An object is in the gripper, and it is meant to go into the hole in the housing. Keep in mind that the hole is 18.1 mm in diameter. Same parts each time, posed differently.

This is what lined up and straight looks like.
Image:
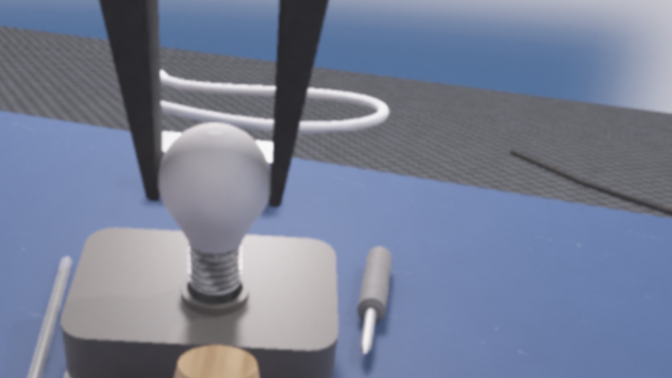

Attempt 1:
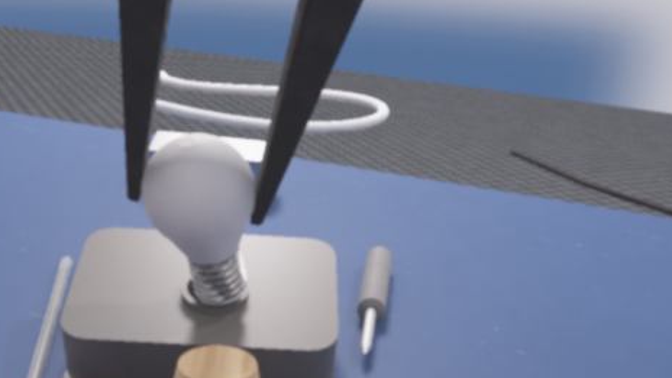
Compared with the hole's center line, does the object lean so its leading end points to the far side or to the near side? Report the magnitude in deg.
0 degrees
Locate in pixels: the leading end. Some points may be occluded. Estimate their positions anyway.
(221, 289)

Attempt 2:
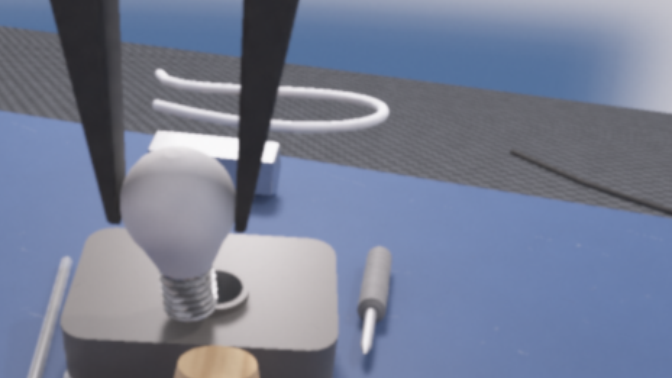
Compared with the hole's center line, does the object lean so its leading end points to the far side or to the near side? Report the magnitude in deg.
1 degree to the near side
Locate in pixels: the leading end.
(190, 306)
